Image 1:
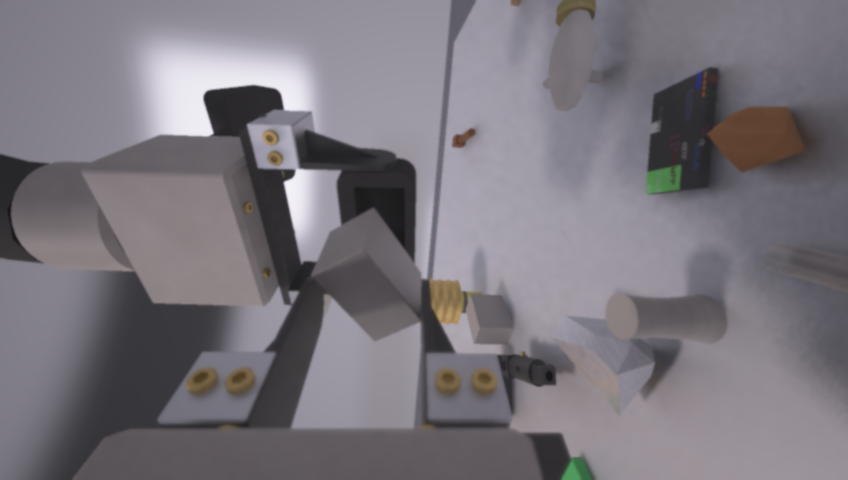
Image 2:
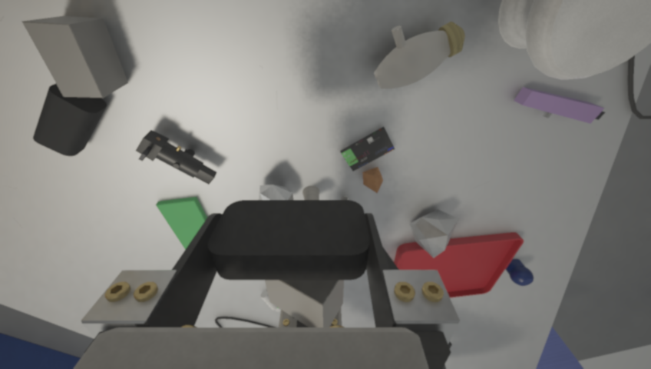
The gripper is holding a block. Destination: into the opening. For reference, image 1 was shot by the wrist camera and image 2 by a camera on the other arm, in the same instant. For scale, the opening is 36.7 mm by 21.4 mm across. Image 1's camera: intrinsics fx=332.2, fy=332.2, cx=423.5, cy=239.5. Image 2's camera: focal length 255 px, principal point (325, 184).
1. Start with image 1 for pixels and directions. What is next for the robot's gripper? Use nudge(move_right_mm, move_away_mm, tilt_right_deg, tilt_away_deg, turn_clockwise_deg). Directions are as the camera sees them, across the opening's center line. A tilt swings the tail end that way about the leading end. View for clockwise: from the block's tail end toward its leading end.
nudge(-0.7, -2.9, 0, 1, 32)

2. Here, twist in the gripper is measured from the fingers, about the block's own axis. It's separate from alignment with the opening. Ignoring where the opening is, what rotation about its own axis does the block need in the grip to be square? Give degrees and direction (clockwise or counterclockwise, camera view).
32° clockwise

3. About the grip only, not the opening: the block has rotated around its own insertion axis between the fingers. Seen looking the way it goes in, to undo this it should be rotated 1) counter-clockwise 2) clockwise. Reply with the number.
2
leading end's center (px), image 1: (377, 252)
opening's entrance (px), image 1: (380, 225)
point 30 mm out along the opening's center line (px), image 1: (373, 265)
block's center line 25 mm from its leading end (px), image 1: (370, 293)
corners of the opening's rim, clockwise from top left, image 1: (353, 187), (404, 188), (404, 259), (360, 258)
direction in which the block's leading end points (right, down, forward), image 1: [-0.02, -0.53, 0.85]
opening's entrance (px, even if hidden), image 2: (307, 247)
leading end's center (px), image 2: (303, 270)
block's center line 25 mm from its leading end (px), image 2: (305, 299)
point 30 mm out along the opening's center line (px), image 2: (309, 286)
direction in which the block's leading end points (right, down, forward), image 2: [-0.01, -0.83, -0.56]
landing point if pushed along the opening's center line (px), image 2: (301, 247)
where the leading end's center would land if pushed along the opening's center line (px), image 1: (381, 231)
